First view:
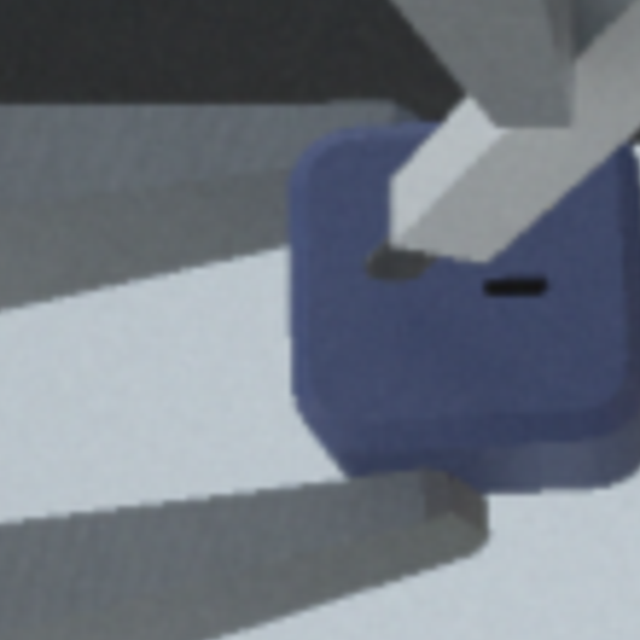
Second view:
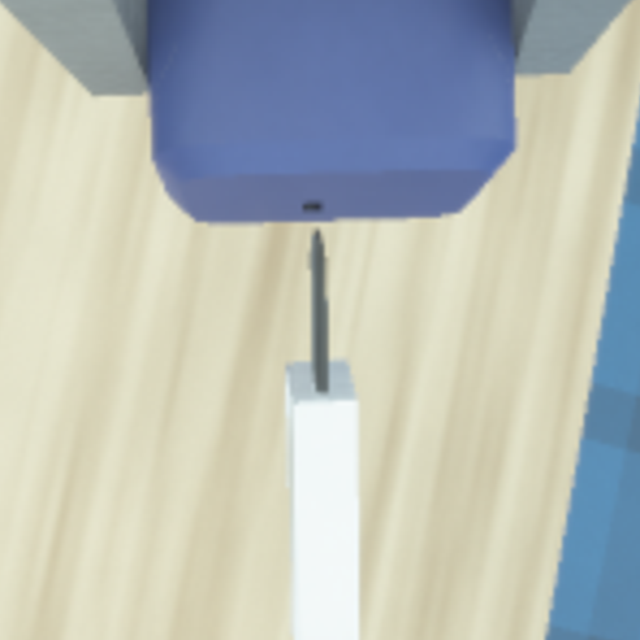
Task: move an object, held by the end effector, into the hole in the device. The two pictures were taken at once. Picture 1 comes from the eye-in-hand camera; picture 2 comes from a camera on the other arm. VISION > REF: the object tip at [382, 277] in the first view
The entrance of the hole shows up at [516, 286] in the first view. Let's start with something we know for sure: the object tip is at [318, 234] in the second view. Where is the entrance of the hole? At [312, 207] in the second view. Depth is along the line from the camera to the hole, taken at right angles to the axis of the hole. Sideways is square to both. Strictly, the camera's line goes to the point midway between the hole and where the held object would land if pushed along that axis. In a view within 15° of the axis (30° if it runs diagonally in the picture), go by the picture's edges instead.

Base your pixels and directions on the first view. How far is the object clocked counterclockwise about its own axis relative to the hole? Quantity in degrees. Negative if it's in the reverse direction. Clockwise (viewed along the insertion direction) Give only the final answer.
-3
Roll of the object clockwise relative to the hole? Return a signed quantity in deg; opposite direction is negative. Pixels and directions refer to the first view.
3
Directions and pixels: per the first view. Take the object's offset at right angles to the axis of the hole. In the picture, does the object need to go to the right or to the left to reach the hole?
It needs to go to the right.
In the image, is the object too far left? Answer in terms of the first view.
Yes
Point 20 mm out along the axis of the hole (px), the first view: [483, 180]
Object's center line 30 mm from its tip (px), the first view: [551, 111]
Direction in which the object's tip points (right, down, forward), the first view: [-0.48, 0.17, 0.86]
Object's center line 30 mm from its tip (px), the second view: [323, 582]
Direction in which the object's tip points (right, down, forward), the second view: [-0.02, -0.86, -0.50]
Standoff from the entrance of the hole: 3 mm
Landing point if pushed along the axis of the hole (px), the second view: [316, 187]
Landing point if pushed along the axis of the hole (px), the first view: [390, 292]
